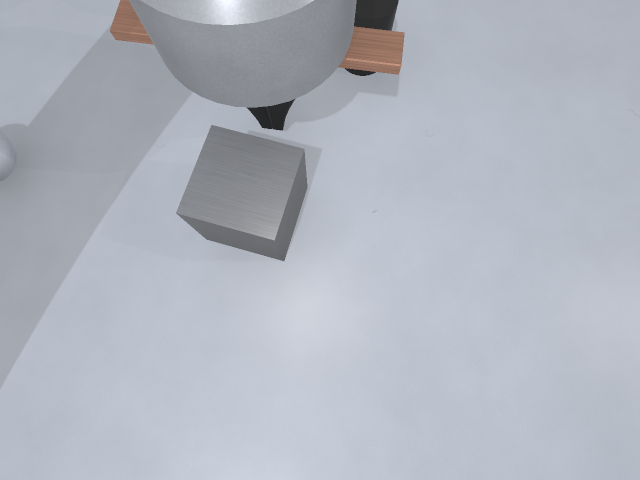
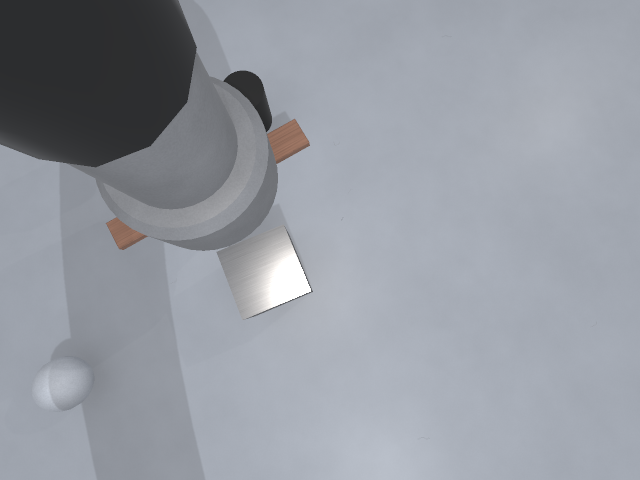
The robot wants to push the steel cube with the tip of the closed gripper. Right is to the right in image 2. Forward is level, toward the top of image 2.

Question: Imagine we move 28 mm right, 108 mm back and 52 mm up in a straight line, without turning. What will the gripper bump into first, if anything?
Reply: The steel cube
